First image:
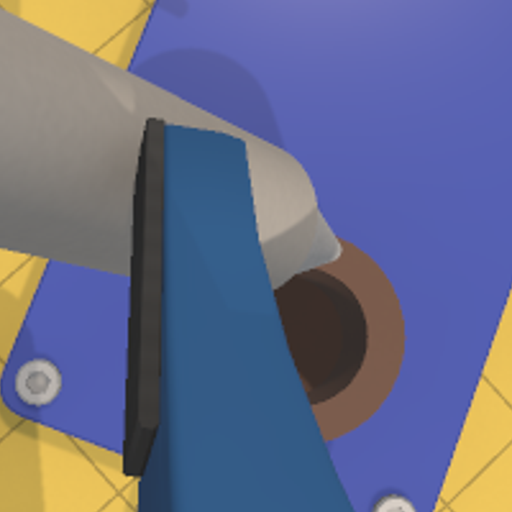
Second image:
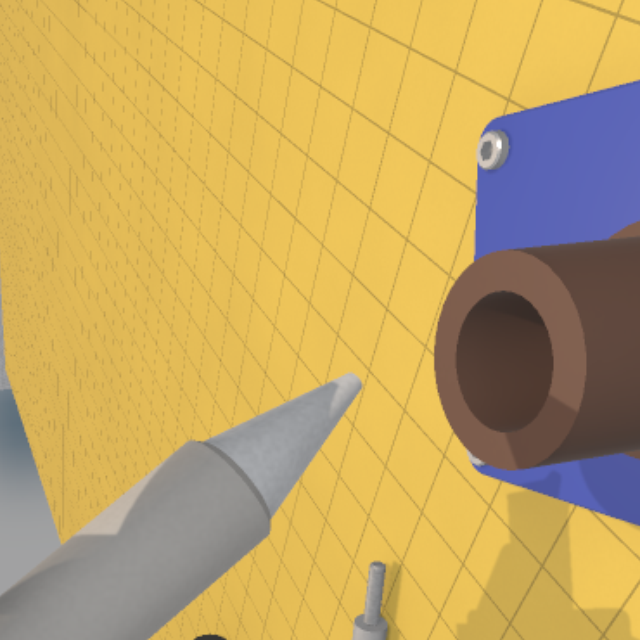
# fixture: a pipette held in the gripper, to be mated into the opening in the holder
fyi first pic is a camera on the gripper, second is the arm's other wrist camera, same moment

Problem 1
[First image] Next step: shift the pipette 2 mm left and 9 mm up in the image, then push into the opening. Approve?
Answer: No. That move goes the wrong way. Tilt the pipette's rear end 30° right and 4° down in the image, pivoting on its leading end. Shift the pipette 2 mm left and 9 mm down in the image. Then push it straight in.
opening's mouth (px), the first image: (299, 335)
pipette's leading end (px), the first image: (330, 250)
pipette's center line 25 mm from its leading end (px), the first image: (217, 210)
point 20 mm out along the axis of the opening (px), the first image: (323, 335)
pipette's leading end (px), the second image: (354, 380)
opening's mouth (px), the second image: (500, 362)
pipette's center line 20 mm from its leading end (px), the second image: (227, 488)
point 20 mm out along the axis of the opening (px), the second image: (334, 385)
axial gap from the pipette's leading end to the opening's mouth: 13 mm
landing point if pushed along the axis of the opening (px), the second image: (450, 368)
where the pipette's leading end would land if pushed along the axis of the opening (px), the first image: (314, 257)
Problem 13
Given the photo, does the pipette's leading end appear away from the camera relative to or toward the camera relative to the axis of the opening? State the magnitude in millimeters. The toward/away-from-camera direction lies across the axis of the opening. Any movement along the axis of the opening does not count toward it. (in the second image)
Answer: 9 mm away
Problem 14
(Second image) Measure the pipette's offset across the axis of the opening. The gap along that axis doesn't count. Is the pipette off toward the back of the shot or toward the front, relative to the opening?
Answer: Toward the back
